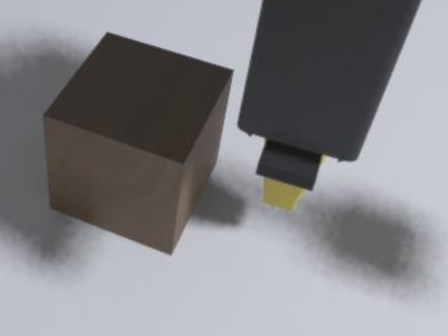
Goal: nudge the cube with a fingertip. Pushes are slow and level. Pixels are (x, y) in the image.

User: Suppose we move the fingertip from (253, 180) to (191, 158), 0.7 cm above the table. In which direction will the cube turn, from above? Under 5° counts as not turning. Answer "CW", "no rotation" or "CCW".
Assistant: CCW
